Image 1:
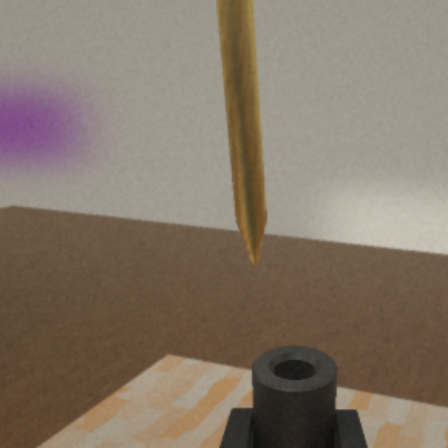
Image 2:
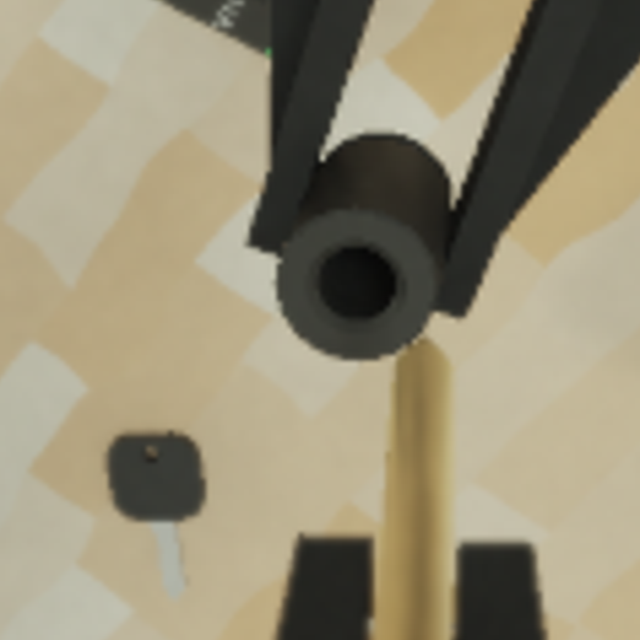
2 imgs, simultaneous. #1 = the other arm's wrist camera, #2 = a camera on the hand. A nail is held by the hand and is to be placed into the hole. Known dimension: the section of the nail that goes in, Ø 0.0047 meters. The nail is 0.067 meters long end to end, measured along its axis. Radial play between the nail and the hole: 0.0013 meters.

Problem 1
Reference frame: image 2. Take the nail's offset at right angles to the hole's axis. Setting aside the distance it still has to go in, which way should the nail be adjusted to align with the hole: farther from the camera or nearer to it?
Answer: Farther
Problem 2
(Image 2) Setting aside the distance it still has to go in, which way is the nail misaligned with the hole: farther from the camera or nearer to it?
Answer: Nearer
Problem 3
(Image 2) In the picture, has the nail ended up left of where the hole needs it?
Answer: No
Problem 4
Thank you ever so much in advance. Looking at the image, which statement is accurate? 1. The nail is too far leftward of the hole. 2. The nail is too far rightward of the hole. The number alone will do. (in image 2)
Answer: 2
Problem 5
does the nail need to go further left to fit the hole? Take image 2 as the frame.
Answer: yes
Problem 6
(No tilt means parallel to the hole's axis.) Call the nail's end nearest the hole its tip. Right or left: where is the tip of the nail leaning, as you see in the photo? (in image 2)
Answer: left
